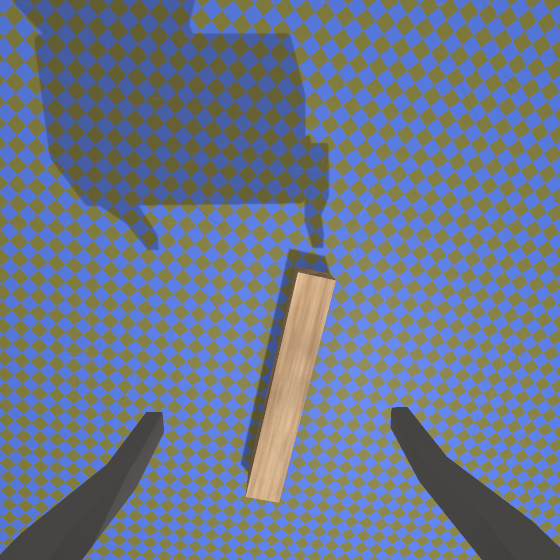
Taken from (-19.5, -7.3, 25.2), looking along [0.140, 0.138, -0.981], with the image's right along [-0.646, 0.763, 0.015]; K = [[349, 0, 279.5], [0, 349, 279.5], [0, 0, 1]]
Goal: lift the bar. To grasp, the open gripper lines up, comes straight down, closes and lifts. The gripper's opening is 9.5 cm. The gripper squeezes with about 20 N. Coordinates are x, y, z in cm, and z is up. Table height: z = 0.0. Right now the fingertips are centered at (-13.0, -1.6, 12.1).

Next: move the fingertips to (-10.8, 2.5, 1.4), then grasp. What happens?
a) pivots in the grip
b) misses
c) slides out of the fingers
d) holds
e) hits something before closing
d
